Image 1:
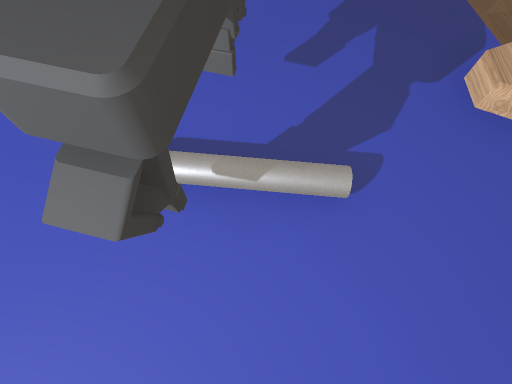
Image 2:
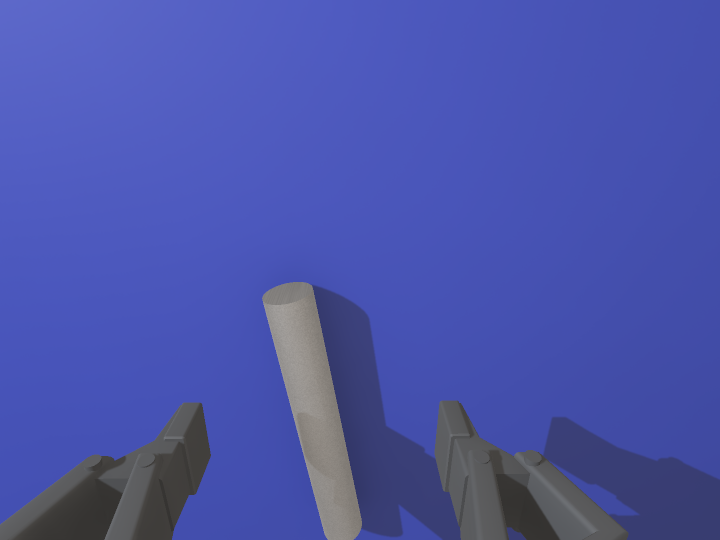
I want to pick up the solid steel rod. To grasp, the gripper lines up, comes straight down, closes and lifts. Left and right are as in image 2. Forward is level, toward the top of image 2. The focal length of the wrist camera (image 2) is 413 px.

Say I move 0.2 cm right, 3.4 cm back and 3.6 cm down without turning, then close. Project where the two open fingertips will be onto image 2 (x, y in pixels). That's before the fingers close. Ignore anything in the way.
(246, 428) and (420, 427)

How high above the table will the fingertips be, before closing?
0.5 cm

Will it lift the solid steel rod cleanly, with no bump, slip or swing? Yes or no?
Yes

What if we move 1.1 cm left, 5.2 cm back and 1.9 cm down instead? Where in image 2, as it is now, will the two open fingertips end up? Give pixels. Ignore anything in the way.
(212, 488) and (395, 486)

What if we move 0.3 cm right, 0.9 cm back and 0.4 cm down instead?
(221, 442) and (440, 439)

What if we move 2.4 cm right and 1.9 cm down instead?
(283, 392) and (487, 390)
